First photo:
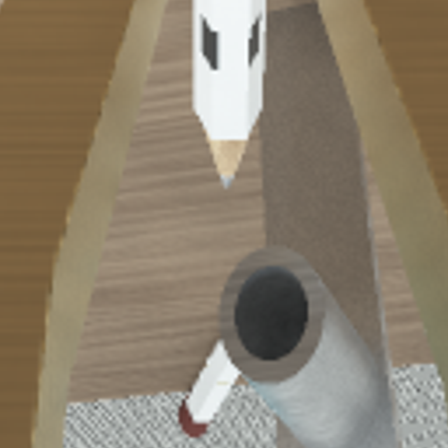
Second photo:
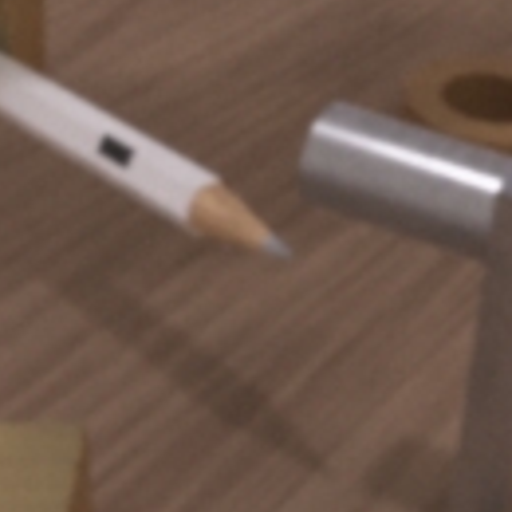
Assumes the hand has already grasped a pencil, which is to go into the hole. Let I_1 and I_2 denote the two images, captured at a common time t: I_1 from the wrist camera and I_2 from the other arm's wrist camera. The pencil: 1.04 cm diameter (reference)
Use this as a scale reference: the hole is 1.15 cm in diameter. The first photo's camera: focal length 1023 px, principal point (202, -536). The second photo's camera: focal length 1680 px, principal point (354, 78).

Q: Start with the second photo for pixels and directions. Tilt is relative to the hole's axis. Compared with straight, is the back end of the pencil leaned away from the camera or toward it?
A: Away from the camera
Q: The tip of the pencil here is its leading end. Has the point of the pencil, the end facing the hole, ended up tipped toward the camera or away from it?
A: Toward the camera
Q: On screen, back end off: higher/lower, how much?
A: Higher, 8°
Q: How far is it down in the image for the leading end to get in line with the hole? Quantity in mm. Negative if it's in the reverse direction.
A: -17
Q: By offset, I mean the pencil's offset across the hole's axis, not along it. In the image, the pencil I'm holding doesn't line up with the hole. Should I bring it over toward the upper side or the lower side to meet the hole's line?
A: upper
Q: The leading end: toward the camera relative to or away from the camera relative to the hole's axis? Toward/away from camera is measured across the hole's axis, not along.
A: away
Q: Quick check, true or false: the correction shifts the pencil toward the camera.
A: True
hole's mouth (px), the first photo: (271, 311)
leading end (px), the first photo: (226, 184)
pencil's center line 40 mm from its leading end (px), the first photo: (229, 27)
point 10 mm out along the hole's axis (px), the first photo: (249, 284)
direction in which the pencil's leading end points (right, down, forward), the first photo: [0.00, 0.89, 0.46]
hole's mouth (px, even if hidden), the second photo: (323, 152)
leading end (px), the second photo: (289, 255)
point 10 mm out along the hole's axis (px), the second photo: (268, 134)
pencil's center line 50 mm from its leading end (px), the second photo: (102, 144)
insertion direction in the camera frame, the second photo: [0.89, 0.28, -0.35]
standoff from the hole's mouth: 2 mm
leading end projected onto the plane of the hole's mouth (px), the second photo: (299, 259)
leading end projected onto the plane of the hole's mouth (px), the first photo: (230, 189)
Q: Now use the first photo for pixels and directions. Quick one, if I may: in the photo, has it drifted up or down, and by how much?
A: Up, 17 mm
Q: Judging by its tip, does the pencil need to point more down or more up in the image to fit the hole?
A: up
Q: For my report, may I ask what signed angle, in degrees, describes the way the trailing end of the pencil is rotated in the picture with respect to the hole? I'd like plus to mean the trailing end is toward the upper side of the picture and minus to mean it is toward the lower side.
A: +5°
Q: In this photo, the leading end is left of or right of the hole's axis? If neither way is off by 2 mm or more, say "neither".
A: left
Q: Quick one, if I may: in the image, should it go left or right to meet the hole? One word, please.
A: right
